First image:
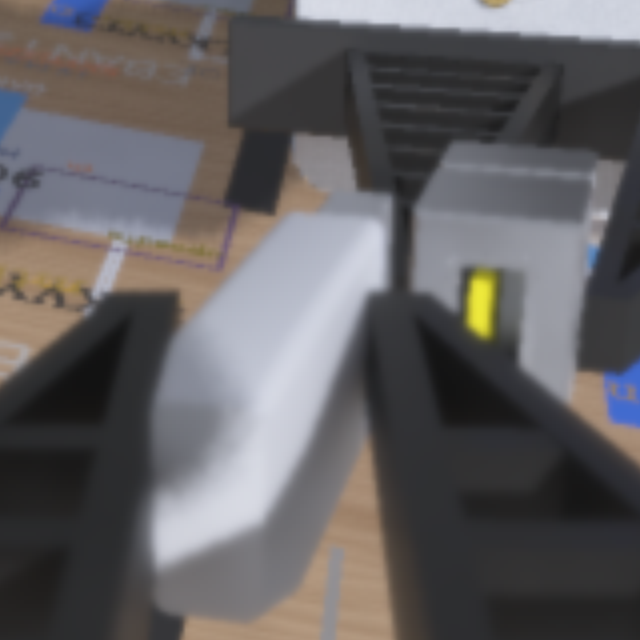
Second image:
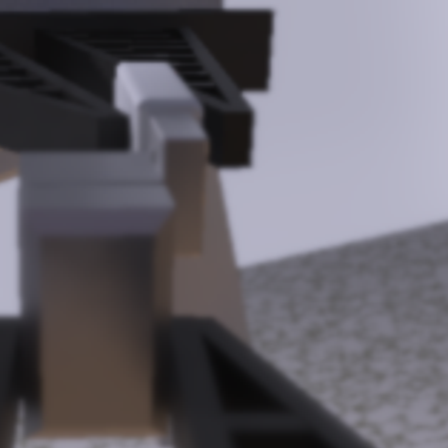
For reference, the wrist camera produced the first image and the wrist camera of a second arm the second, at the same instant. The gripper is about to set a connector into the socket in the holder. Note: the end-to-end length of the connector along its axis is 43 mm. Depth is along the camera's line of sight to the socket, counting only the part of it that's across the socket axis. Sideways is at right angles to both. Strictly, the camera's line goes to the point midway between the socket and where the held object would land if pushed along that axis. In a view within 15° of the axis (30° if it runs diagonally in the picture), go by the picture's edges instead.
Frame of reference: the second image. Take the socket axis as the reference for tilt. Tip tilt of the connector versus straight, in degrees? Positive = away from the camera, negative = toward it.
+2°
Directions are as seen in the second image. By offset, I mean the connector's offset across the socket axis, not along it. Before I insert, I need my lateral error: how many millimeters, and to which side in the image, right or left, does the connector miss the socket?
10.8 mm, right
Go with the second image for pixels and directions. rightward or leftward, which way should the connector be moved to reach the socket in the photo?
leftward
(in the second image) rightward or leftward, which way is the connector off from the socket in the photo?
rightward
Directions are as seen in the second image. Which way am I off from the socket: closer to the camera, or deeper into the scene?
Closer to the camera.
